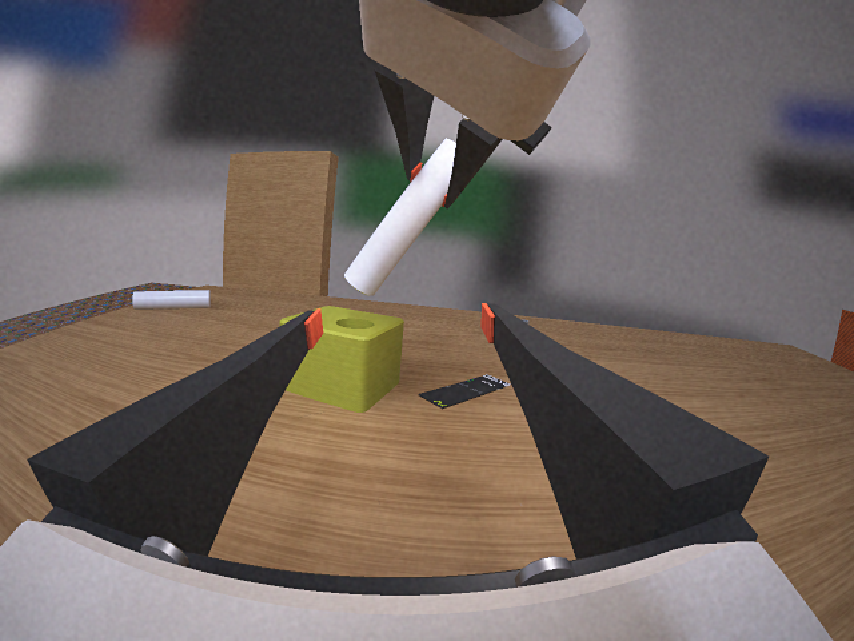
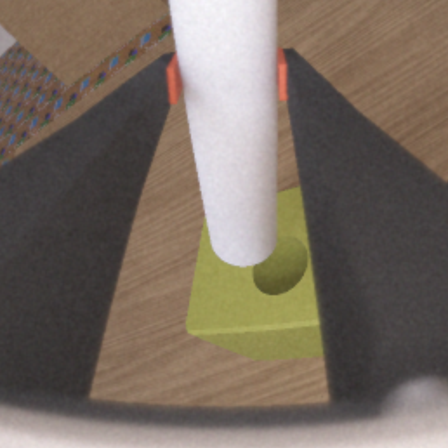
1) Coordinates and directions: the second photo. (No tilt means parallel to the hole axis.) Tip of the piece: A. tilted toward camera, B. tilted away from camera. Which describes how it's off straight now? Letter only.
B
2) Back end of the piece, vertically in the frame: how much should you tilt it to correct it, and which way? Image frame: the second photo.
23°, down
